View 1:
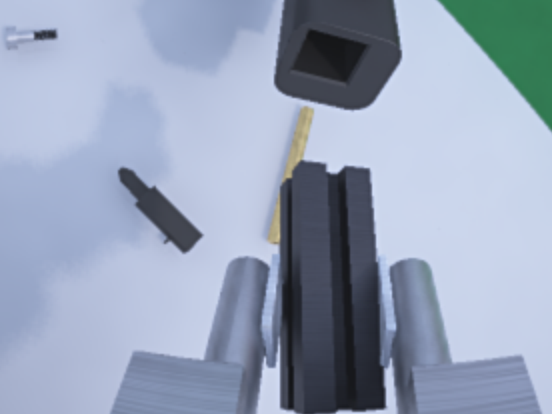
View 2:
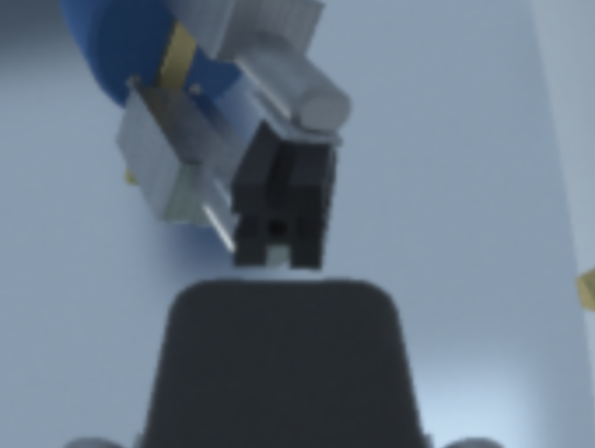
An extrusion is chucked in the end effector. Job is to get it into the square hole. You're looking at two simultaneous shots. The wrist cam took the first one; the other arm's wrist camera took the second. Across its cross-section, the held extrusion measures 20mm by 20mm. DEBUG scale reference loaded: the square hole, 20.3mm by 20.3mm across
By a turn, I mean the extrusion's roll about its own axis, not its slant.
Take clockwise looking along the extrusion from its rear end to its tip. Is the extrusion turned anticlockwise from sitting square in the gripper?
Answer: no
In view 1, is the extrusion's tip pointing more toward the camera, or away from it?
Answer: away
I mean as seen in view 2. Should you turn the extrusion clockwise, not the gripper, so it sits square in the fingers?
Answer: yes
